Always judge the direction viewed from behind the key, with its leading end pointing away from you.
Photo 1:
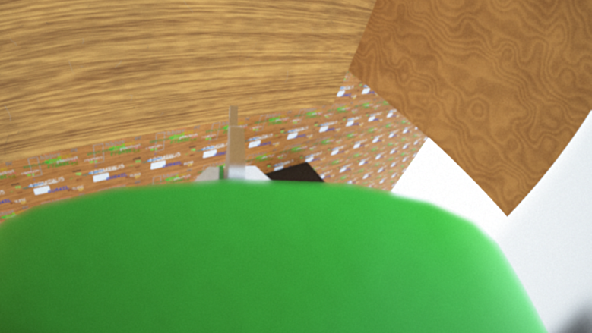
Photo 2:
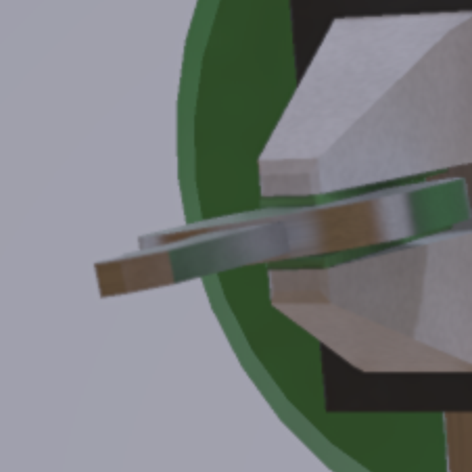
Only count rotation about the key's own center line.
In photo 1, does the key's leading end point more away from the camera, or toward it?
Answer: Away
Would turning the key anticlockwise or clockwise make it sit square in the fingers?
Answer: Anticlockwise
